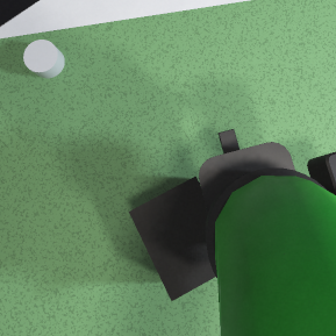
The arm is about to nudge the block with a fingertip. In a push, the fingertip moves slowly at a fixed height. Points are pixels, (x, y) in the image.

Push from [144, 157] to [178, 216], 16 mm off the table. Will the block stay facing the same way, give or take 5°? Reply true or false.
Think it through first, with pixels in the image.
In the image, it goes mostly down.
The center of mass is at [185, 232].
The push's line passes through the center of mass.
Pushing down, through the center of mass, slides it with almost no turn.
Answer: true
